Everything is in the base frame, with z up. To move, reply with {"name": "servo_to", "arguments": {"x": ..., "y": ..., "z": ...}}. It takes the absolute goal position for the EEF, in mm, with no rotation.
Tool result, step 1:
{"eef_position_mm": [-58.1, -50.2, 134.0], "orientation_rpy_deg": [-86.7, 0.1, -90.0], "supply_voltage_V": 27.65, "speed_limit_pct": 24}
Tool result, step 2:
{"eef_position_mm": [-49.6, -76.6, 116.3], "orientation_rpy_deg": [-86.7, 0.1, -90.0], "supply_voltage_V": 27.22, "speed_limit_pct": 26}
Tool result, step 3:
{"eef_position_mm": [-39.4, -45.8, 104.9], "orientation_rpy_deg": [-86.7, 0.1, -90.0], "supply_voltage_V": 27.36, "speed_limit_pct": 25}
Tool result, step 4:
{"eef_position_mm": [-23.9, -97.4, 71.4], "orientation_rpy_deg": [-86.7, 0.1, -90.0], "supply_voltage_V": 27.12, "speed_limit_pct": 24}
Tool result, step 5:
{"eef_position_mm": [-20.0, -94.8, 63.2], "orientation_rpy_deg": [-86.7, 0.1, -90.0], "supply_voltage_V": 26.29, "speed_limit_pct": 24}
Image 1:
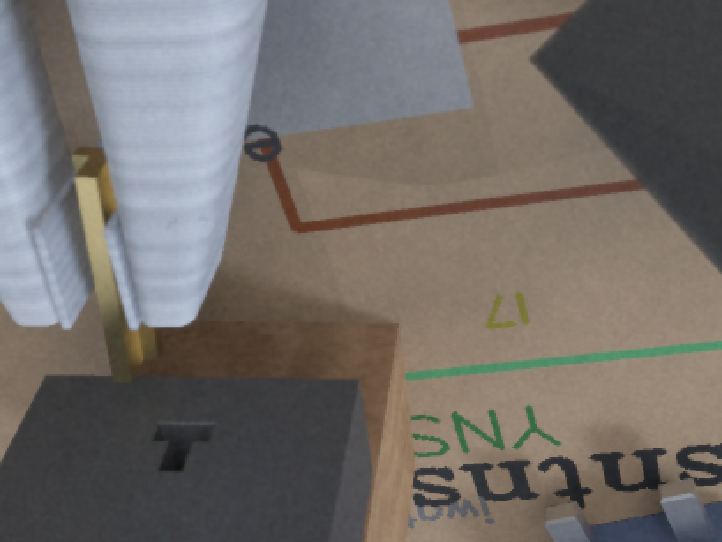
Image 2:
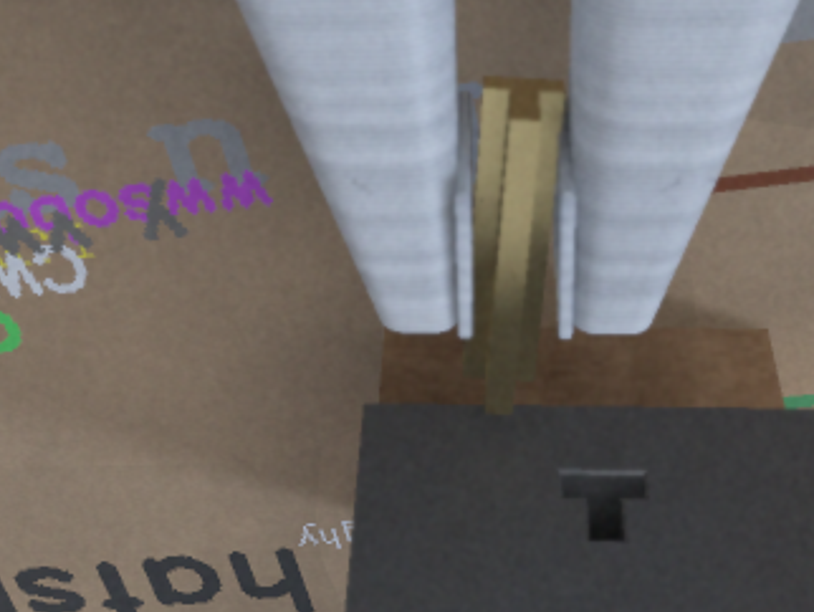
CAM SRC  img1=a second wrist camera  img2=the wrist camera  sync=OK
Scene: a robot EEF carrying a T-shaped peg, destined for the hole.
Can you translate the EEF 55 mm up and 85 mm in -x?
{"name": "servo_to", "arguments": {"x": -105.0, "y": -94.8, "z": 118.2}}

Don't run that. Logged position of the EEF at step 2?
[-49.6, -76.6, 116.3]
